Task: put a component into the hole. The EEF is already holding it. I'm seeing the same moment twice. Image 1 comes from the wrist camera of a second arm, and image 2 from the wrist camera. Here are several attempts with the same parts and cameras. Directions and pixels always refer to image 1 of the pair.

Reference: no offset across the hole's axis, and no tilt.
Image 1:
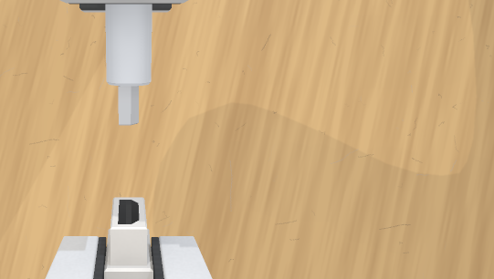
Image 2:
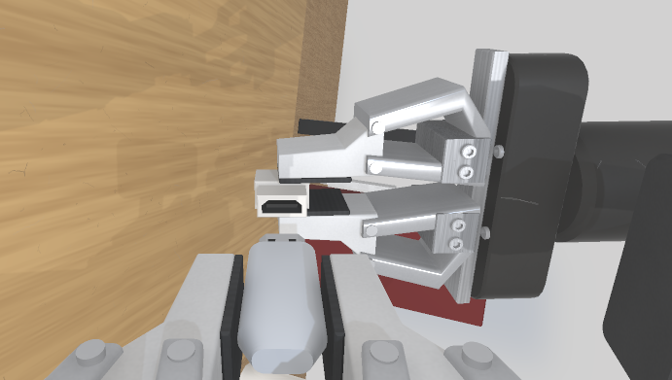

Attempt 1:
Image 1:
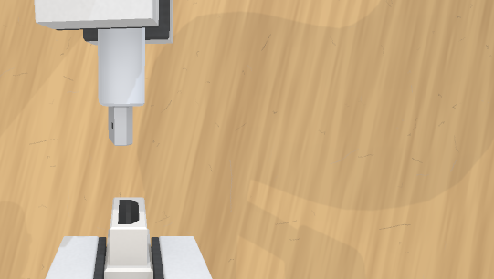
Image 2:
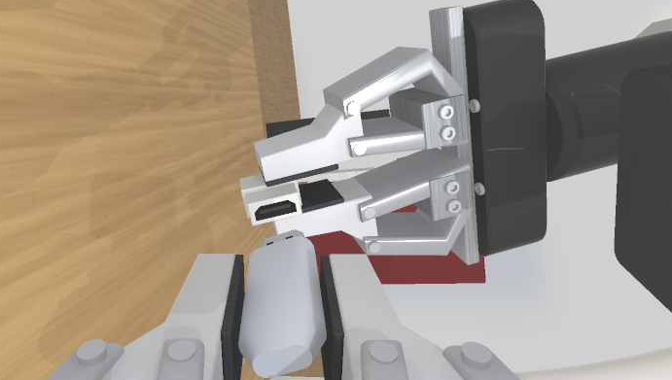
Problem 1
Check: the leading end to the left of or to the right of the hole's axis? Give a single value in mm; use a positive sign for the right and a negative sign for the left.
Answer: -2.0
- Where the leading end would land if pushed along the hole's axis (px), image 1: [120, 210]

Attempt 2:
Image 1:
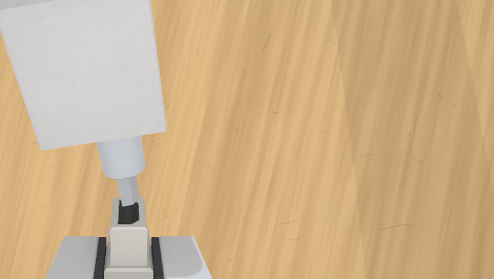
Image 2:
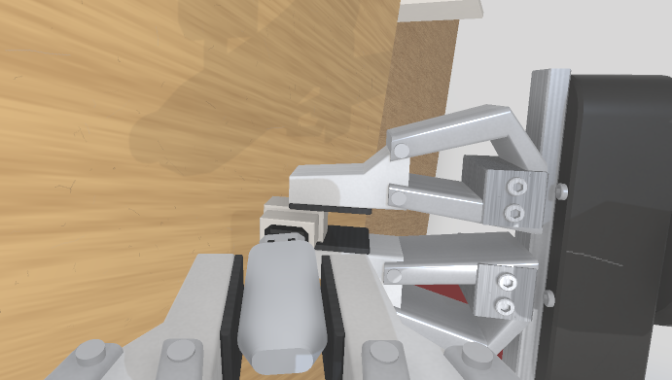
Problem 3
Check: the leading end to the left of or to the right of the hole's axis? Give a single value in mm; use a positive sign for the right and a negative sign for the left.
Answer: 0.0
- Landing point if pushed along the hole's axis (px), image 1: [128, 211]

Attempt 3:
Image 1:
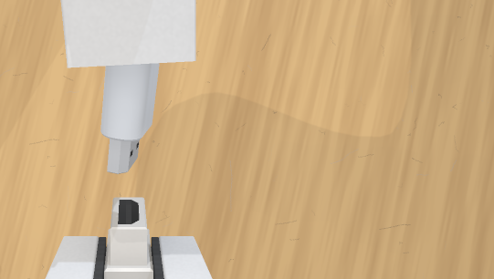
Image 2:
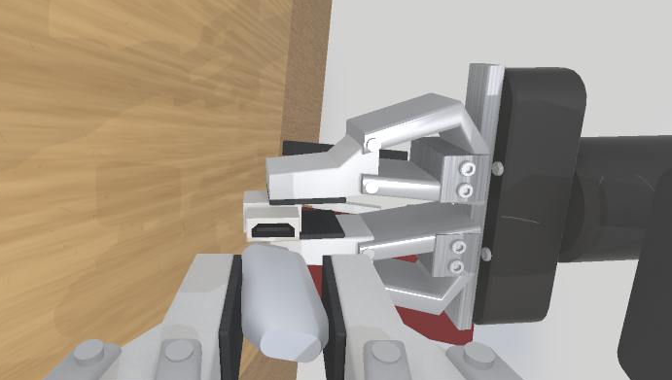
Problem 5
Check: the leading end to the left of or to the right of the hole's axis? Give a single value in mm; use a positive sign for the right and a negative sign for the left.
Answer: -1.1
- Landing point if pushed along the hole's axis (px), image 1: [124, 209]

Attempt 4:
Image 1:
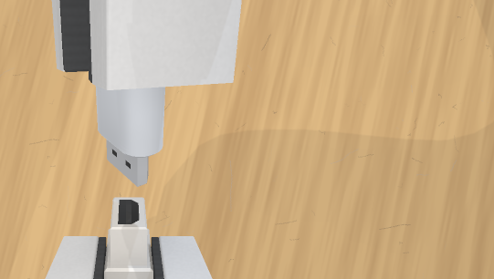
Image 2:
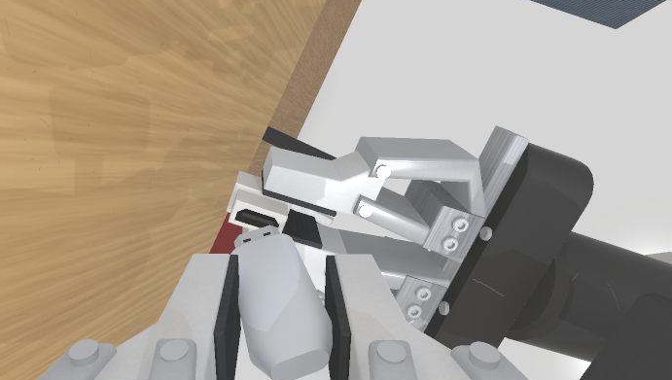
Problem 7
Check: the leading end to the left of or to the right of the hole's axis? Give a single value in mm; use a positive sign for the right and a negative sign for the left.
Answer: 0.1
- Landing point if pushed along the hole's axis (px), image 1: [129, 211]

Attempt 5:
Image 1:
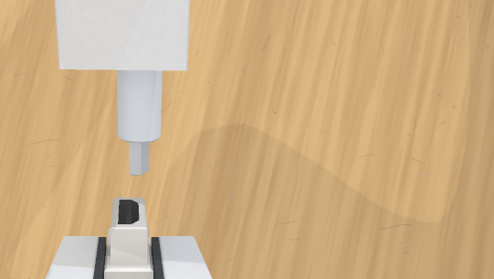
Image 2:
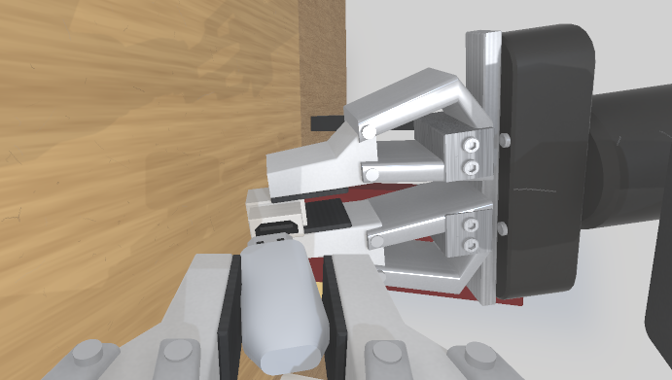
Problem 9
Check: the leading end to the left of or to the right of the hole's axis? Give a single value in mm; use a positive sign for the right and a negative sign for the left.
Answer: 2.6
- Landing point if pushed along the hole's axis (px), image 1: [138, 208]
